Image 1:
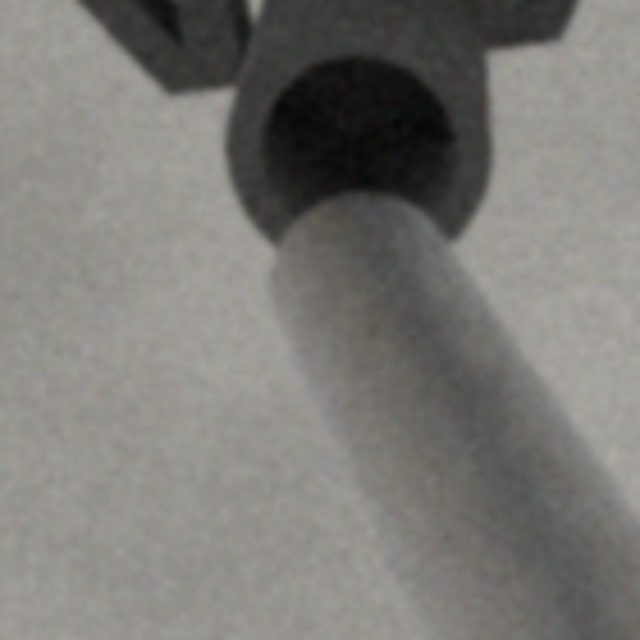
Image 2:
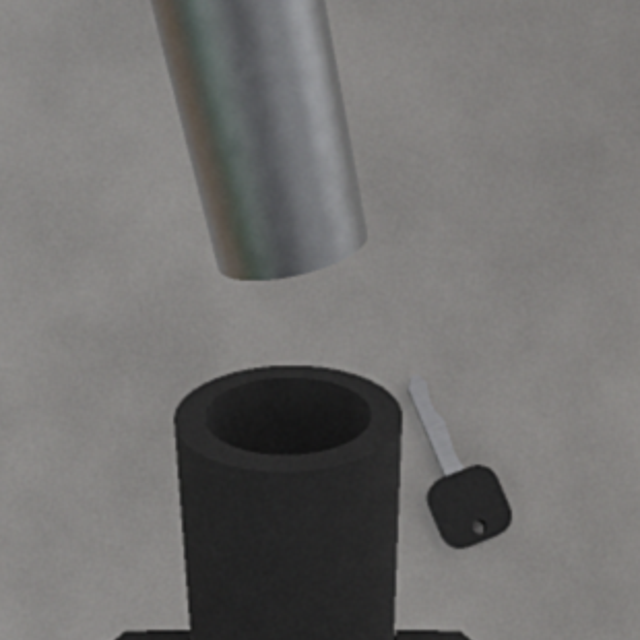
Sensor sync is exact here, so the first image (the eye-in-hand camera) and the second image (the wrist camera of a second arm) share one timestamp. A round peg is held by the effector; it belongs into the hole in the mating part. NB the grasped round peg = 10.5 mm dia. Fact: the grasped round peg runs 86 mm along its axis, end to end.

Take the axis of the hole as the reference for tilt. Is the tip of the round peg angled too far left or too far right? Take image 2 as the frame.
Too far right
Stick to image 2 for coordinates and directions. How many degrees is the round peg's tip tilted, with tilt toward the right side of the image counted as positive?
11°
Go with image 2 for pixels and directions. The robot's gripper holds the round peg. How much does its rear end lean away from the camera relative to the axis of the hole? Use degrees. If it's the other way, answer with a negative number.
1
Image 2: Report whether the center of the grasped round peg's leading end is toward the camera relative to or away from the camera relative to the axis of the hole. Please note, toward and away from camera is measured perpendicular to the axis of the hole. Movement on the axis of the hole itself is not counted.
away
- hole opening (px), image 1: (359, 151)
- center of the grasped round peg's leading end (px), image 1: (362, 282)
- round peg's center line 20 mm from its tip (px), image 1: (429, 398)
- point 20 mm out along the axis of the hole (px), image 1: (348, 250)
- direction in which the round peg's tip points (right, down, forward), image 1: [-0.30, -0.37, 0.88]
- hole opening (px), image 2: (288, 414)
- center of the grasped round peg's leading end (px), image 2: (292, 250)
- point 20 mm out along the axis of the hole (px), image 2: (282, 118)
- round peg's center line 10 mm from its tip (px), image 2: (259, 101)
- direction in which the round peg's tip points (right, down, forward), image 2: [0.21, 0.83, 0.52]
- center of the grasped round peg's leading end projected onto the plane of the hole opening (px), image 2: (294, 382)
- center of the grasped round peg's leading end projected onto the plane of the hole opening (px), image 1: (367, 231)
